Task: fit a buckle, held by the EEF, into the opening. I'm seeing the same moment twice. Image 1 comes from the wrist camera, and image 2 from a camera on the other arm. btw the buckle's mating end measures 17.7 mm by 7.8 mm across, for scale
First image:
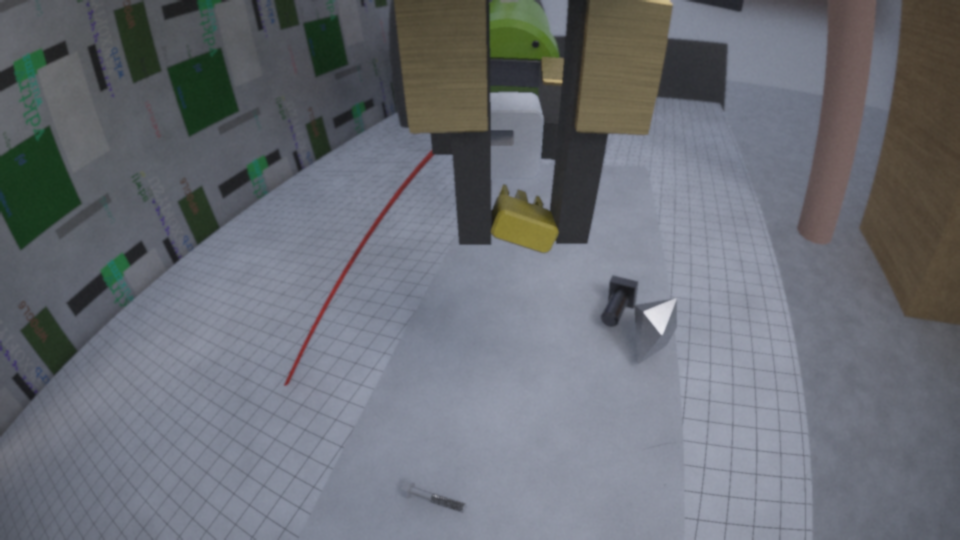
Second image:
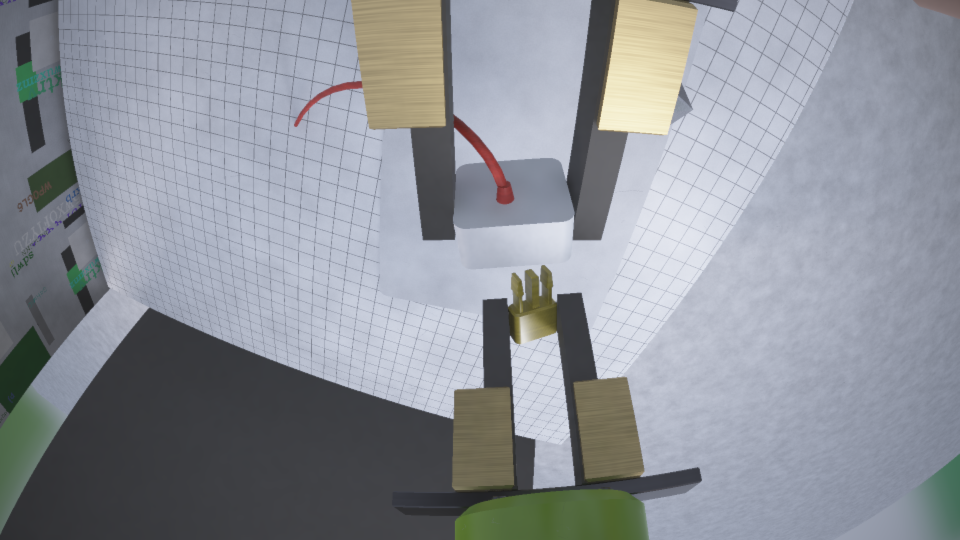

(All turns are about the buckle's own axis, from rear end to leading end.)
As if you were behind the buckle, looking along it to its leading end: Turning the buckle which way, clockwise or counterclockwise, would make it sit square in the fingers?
Counterclockwise
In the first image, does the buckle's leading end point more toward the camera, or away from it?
Away
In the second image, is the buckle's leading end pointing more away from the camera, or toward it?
Toward
